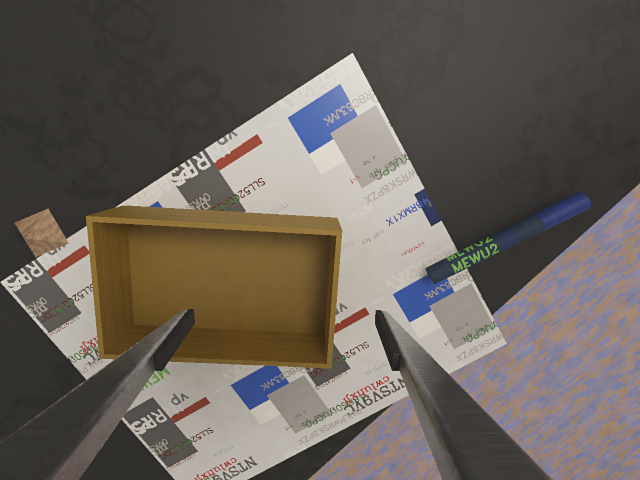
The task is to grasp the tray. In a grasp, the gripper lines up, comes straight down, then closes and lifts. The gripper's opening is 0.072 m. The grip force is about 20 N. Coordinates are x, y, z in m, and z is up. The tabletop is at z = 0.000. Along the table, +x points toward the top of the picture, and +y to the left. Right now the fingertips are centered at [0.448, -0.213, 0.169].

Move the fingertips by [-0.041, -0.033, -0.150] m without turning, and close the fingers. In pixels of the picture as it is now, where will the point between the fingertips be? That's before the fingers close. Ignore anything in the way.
[338, 281]

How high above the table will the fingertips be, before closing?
0.020 m

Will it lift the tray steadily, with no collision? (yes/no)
yes
